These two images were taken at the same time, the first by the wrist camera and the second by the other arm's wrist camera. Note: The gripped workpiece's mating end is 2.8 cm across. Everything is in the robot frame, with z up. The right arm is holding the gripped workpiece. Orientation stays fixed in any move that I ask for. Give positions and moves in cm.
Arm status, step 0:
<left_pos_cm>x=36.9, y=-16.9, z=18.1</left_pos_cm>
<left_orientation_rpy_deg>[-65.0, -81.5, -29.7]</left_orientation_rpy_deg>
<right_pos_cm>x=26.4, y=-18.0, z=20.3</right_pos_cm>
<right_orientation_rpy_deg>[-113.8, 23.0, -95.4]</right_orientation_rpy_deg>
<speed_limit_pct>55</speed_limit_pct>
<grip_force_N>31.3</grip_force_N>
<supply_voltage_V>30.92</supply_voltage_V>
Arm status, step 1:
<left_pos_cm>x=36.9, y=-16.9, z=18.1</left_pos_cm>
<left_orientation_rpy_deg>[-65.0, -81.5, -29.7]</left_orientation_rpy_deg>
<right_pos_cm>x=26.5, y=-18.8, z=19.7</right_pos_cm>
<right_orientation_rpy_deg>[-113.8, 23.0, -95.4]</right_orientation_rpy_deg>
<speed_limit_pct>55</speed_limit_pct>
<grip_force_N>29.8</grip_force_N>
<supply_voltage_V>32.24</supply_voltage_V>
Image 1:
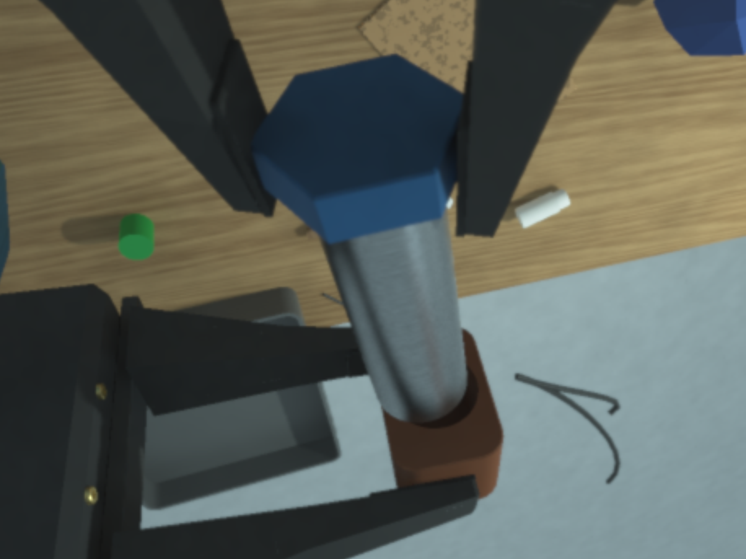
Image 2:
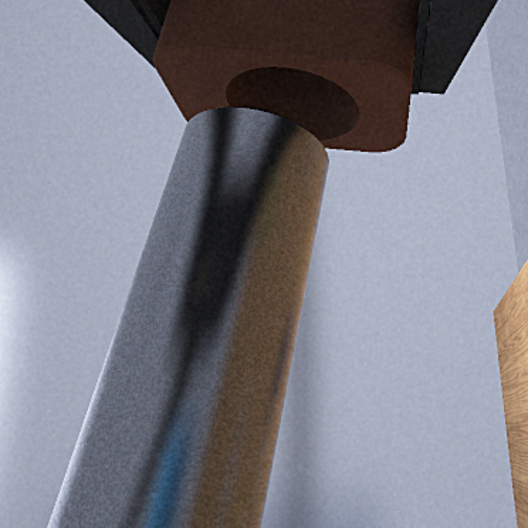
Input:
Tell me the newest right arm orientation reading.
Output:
[-113.8, 23.0, -95.4]
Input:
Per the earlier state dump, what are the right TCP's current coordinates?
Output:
x=26.5, y=-18.8, z=19.7
